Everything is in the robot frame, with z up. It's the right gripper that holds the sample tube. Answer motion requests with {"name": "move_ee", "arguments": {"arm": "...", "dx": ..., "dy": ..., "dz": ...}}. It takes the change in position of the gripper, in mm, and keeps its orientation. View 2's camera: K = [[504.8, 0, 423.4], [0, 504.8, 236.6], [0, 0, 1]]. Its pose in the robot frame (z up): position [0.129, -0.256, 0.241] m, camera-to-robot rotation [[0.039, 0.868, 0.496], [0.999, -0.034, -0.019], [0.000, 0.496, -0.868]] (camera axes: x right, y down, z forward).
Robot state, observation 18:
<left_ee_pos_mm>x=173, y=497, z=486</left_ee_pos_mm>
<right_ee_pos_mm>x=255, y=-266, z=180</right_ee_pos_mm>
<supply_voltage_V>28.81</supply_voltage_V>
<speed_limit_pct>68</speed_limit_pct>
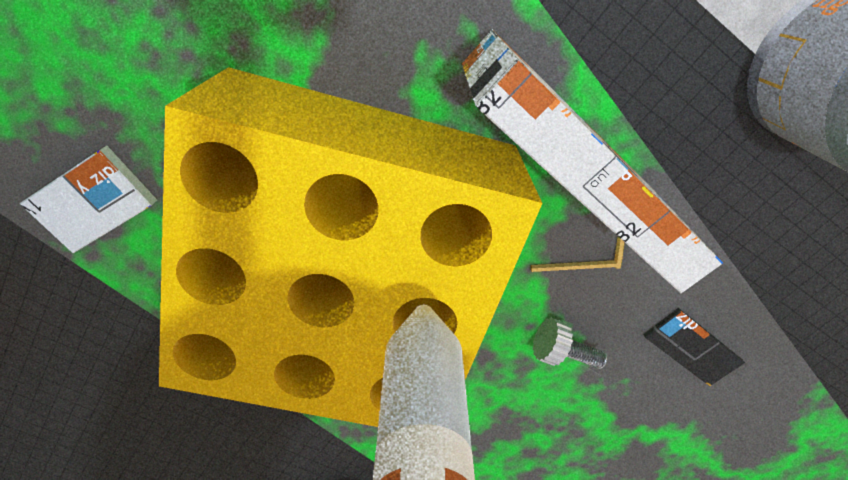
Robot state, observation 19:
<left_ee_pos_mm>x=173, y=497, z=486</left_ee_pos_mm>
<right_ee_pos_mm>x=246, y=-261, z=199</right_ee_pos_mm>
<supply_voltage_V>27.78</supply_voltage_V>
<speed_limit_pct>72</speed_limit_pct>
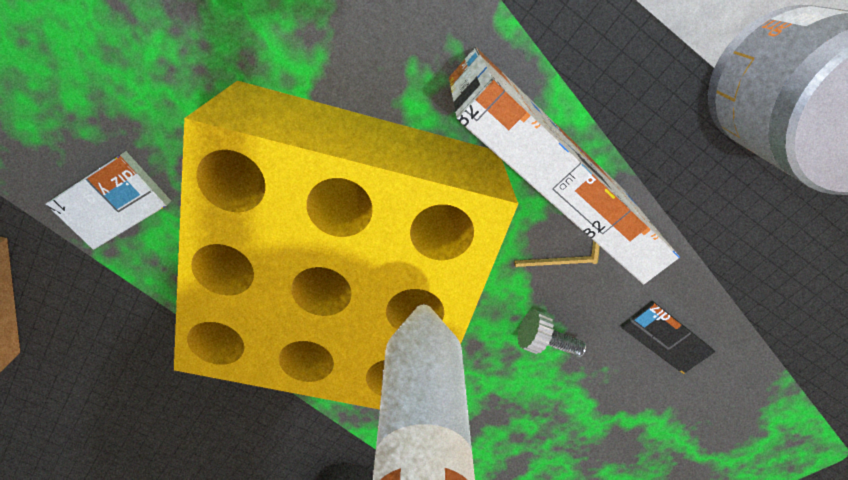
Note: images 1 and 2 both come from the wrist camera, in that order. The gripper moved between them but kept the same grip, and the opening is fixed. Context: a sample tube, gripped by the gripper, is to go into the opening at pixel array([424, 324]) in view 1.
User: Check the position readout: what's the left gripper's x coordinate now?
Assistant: 173 mm
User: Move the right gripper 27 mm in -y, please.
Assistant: {"name": "move_ee", "arguments": {"arm": "right", "dx": 0, "dy": -27, "dz": 0}}
